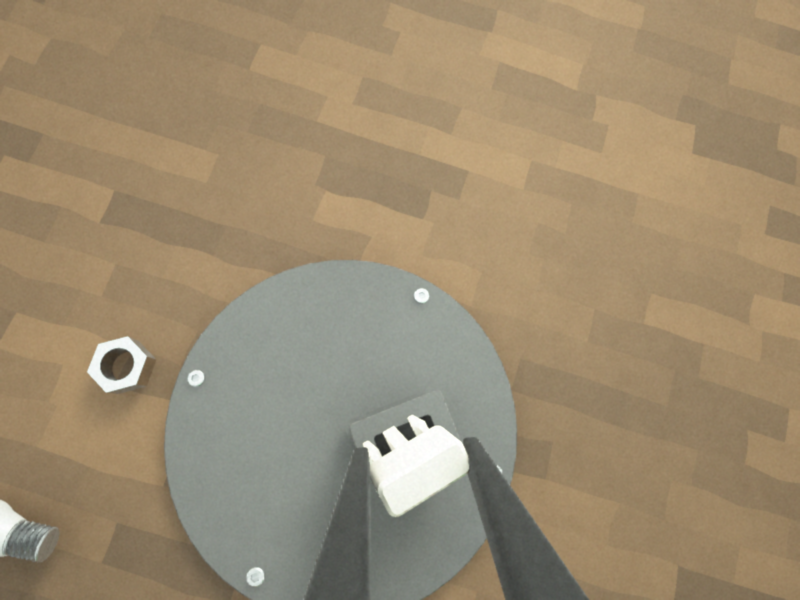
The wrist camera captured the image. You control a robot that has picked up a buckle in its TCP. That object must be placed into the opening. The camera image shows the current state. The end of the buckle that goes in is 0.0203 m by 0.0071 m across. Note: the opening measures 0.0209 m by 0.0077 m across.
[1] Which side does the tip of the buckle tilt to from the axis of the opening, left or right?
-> Left

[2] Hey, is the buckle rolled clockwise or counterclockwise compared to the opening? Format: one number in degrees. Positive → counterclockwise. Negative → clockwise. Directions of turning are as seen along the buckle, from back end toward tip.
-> 8

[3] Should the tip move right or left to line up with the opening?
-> Right

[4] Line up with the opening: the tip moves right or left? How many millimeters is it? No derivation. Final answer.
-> 4.9 mm right

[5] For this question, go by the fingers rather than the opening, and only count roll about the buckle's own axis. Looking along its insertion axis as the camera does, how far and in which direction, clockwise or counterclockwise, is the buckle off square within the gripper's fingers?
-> It's 22° counterclockwise off square in the fingers.

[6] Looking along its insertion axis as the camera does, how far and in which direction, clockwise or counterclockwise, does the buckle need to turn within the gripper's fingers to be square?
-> It needs to turn 22° clockwise in the fingers.

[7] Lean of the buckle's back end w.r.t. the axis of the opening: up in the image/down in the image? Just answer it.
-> Down

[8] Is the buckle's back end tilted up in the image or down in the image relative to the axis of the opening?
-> Down

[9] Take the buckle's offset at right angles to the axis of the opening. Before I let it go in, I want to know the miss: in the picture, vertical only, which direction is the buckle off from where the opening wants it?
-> Down

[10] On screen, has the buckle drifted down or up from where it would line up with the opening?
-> Down
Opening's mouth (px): (405, 435)
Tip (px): (392, 438)
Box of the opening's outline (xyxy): [372, 413, 438, 458]
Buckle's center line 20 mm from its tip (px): (409, 457)
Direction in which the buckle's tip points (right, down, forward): [-0.25, -0.01, 0.97]

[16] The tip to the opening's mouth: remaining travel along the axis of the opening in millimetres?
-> Unclear when looking along the axis: roughly 0 to 17 mm. A look from the side would help.
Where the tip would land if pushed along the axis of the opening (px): (391, 438)
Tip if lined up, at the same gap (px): (408, 436)
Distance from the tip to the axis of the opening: 4.9 mm
